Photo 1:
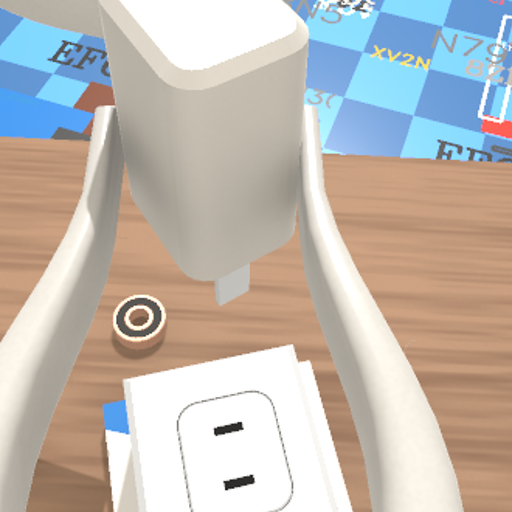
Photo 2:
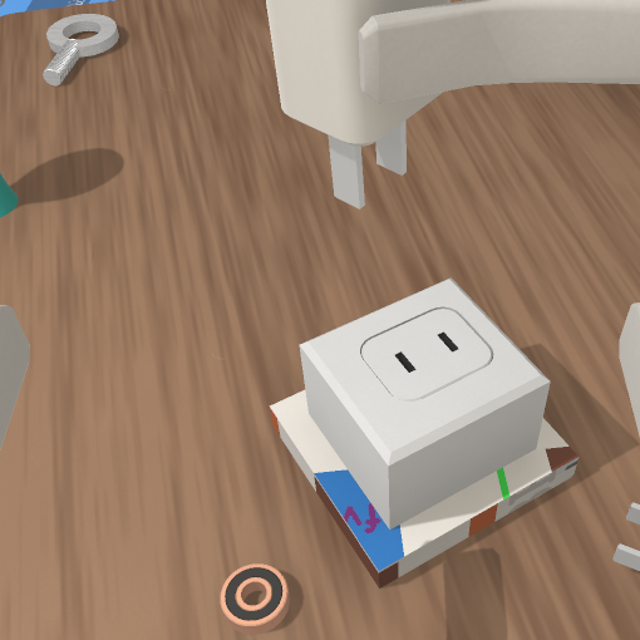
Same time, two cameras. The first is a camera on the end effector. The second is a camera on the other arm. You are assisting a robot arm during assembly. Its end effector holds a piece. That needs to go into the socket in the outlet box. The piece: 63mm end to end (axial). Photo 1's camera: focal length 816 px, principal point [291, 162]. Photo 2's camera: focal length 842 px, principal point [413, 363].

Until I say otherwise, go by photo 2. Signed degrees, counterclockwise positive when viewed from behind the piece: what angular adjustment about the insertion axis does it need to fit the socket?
-20

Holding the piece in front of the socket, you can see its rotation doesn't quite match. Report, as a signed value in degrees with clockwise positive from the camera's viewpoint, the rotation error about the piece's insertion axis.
-20 degrees

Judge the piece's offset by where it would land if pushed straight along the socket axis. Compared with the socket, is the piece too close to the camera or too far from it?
Too close

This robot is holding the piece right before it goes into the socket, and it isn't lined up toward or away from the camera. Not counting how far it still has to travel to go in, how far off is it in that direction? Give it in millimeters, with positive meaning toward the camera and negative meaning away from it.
+7 mm

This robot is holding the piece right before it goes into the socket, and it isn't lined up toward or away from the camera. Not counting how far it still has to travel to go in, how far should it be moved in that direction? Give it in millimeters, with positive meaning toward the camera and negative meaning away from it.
-7 mm

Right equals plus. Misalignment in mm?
-12 mm

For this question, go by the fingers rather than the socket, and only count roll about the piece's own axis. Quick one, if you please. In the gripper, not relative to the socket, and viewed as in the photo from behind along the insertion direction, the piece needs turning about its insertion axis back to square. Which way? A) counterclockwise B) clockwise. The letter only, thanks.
B

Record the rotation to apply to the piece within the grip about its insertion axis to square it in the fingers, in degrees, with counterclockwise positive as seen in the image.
-32°
